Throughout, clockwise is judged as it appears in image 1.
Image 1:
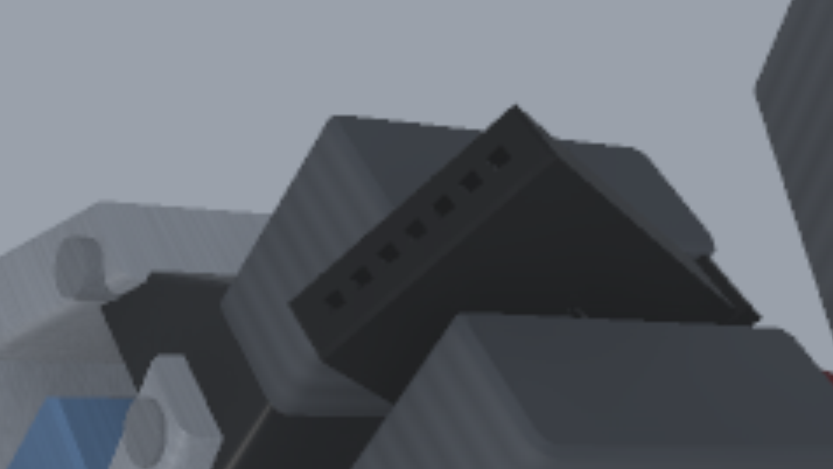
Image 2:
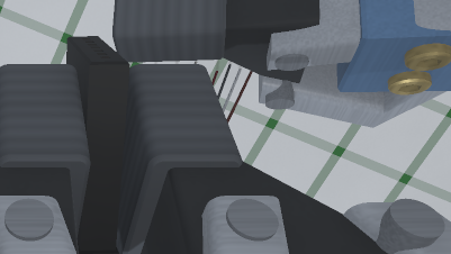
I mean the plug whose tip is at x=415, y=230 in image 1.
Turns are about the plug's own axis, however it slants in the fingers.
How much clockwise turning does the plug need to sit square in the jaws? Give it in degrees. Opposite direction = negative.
2
